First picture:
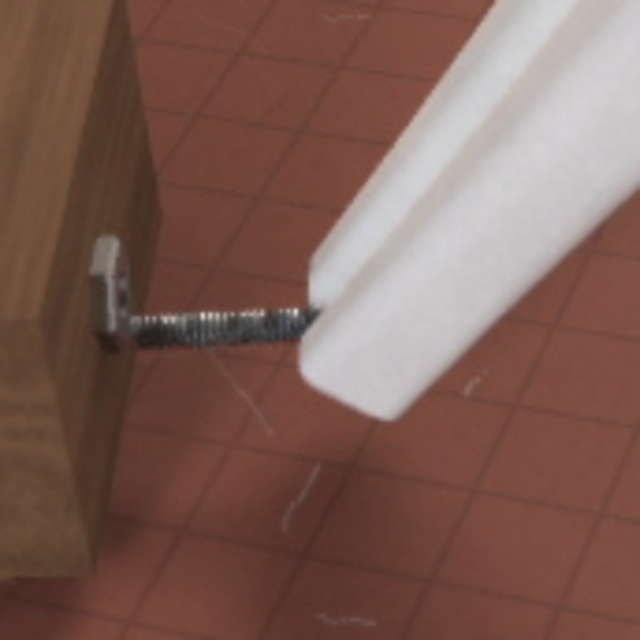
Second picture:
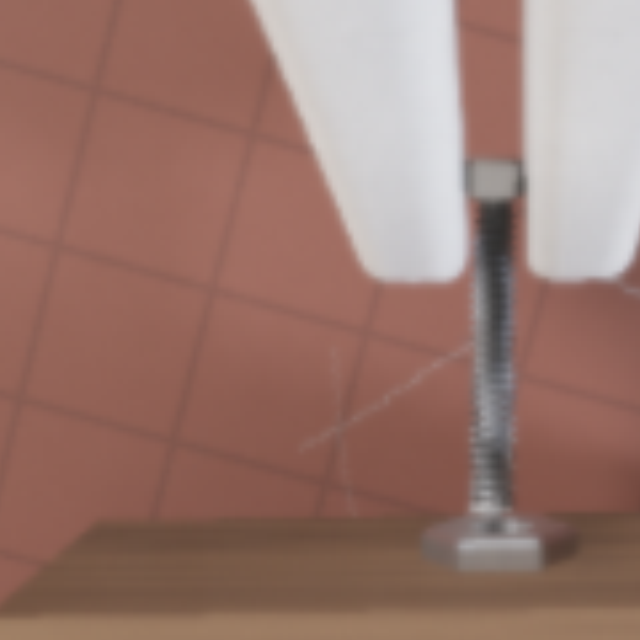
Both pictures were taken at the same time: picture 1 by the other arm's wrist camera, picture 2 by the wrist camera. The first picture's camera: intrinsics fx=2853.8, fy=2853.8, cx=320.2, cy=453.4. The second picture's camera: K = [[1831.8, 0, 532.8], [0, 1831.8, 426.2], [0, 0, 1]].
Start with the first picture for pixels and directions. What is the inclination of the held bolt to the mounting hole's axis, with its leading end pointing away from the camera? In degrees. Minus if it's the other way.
3

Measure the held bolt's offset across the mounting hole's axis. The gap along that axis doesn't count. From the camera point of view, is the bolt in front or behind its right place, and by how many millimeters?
Behind, 3.4 mm
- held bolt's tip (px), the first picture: (134, 333)
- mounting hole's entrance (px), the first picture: (122, 294)
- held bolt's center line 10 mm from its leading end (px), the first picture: (250, 327)
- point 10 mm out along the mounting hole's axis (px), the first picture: (241, 291)
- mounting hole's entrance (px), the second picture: (500, 526)
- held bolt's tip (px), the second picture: (492, 508)
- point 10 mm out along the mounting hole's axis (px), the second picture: (497, 364)
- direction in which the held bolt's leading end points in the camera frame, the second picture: [-0.01, 0.98, 0.20]
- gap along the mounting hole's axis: 0.2 mm
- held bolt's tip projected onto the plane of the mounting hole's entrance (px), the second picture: (492, 512)
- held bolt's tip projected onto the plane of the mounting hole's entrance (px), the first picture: (131, 333)

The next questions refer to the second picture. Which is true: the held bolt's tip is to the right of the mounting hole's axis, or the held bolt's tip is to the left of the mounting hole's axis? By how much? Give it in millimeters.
0.5 mm left
